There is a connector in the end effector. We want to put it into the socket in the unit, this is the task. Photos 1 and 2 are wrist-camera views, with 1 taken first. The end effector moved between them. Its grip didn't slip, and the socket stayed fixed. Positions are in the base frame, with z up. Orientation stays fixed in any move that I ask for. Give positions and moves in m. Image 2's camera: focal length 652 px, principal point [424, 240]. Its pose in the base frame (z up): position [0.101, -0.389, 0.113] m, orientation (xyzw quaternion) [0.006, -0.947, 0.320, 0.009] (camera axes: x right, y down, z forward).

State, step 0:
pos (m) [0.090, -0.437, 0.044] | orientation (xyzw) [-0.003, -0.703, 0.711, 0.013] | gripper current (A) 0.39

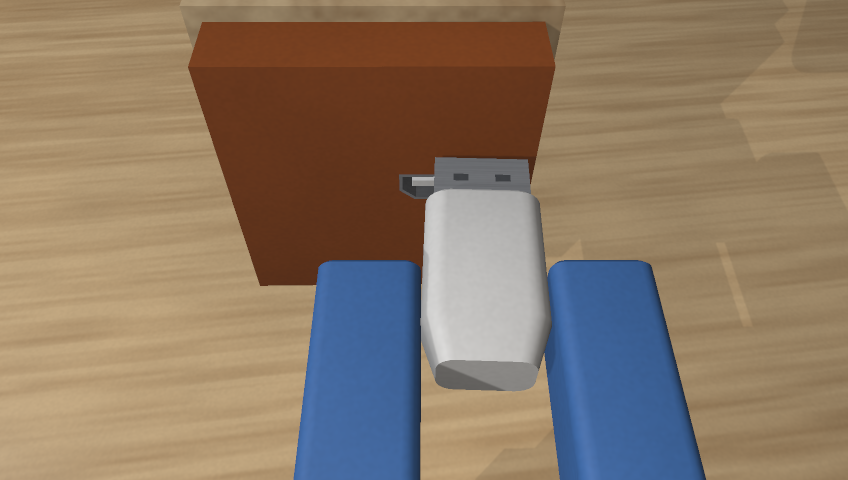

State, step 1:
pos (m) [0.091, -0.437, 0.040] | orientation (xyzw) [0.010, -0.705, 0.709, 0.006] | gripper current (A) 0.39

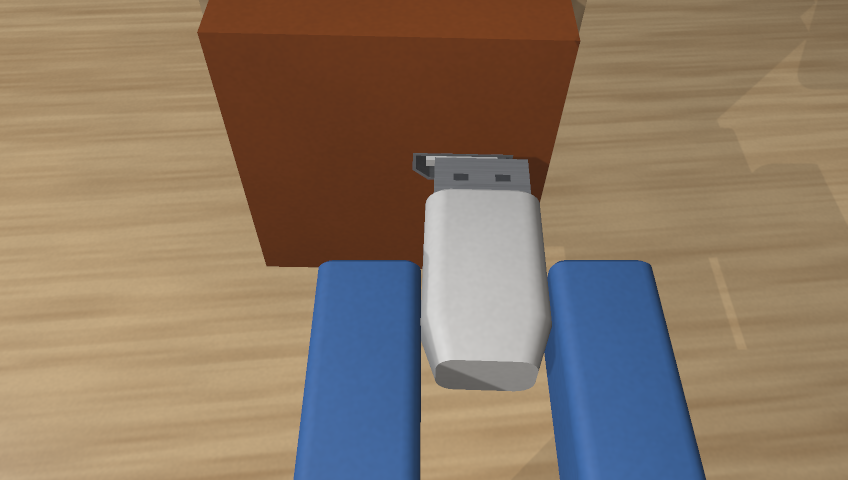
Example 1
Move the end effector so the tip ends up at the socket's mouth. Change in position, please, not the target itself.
[0.003, -0.001, -0.001]
